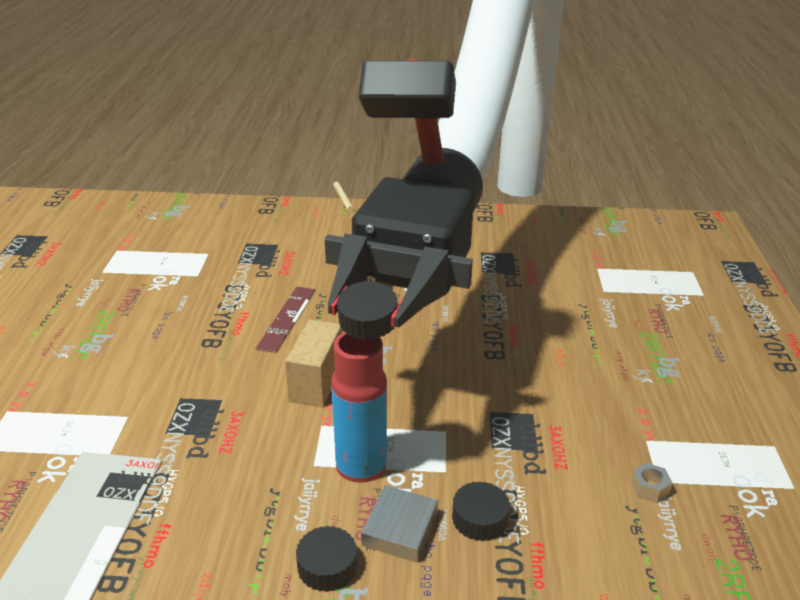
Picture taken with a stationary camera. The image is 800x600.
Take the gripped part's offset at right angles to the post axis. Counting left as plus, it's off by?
-5.7 mm
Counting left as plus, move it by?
5.7 mm
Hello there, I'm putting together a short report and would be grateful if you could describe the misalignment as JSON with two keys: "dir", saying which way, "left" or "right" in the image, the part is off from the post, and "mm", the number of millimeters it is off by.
{"dir": "right", "mm": 5.7}
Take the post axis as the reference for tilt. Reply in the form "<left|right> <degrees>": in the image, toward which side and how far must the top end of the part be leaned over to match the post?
right 3
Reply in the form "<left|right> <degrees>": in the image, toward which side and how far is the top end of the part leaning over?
left 3
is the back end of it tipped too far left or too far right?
left
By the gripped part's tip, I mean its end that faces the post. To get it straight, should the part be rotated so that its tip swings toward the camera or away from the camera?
Toward the camera
